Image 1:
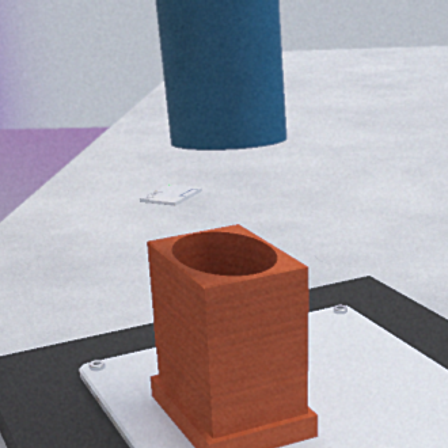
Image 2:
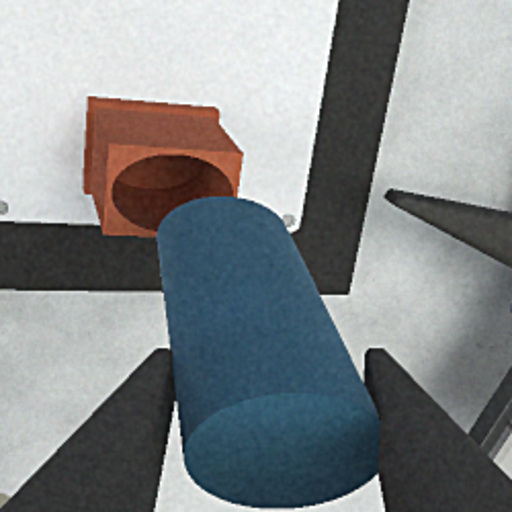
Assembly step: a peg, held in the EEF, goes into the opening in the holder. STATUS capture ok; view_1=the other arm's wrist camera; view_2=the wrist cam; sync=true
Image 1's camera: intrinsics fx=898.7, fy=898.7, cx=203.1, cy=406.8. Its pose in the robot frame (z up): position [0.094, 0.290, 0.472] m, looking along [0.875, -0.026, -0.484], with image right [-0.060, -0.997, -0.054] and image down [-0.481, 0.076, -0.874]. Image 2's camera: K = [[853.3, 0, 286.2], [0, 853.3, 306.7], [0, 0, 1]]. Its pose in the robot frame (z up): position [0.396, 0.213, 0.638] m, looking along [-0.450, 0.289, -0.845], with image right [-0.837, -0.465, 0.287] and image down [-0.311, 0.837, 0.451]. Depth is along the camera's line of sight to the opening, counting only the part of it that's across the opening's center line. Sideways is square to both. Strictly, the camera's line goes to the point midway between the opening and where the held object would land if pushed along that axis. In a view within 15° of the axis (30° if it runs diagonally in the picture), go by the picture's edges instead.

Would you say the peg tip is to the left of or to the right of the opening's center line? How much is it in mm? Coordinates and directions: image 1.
2.2 mm right
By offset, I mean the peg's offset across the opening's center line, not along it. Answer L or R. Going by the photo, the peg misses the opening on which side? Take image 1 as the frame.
R
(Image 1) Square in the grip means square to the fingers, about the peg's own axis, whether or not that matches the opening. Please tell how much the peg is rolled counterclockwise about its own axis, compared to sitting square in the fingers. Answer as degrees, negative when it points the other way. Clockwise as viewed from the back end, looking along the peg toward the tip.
-6.5
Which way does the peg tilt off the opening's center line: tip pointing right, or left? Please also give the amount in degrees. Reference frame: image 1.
2.5° right
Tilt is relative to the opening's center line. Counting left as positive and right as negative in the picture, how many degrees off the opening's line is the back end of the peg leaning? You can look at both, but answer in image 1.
2.5°
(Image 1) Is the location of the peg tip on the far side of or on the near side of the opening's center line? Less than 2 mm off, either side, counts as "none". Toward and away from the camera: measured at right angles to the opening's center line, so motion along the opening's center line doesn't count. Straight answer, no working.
Near side
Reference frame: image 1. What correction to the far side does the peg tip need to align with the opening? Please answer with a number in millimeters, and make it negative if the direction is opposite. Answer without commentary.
8.8
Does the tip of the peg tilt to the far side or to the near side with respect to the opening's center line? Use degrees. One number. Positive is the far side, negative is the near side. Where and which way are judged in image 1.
-5.9
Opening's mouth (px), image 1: (223, 252)
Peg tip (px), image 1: (227, 141)
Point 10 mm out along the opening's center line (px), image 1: (221, 215)
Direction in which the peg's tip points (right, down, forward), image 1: [0.10, 0.92, 0.39]
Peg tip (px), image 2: (223, 238)
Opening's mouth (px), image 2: (173, 194)
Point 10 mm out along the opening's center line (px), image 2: (179, 206)
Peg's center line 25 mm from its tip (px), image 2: (235, 275)
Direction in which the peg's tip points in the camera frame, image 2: [-0.18, -0.45, 0.88]
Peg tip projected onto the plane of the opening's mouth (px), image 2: (201, 200)
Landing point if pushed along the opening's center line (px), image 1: (232, 263)
